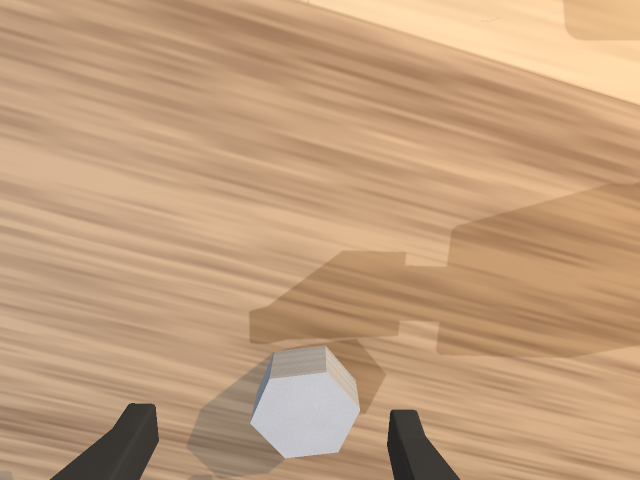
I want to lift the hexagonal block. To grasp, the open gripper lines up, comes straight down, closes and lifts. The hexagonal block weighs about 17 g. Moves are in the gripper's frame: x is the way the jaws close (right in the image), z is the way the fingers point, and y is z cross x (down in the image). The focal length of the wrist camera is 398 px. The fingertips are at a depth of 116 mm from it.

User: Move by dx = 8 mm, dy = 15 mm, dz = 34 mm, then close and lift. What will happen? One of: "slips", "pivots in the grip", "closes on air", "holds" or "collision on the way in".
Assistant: holds

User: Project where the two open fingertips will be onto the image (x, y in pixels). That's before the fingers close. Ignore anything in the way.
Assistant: [216, 391] and [390, 395]

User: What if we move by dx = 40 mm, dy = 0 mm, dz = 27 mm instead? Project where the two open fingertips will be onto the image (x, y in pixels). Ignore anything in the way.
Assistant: [299, 370] and [486, 375]

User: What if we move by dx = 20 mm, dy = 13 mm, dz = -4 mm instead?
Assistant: [227, 470] and [455, 474]

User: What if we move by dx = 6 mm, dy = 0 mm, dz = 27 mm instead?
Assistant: [202, 368] and [390, 373]

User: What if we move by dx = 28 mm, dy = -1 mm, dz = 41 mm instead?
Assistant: [271, 345] and [441, 349]
